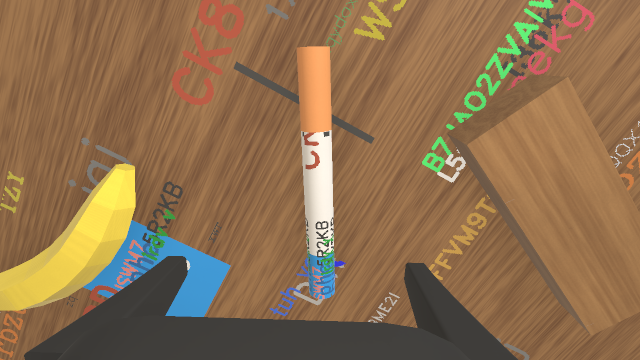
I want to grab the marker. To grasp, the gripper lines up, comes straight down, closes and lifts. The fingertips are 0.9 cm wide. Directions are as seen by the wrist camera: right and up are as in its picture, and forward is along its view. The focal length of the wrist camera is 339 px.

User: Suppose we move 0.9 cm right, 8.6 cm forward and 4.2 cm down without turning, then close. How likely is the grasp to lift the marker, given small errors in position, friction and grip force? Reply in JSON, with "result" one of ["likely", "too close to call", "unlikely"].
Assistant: {"result": "unlikely"}

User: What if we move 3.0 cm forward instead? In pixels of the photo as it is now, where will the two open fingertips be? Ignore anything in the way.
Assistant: (211, 249) and (389, 254)

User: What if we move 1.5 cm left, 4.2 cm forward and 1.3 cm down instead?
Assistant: (189, 270) and (353, 274)

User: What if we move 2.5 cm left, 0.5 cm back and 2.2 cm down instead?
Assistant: (114, 327) and (340, 334)

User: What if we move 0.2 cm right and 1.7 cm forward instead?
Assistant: (208, 255) and (400, 260)
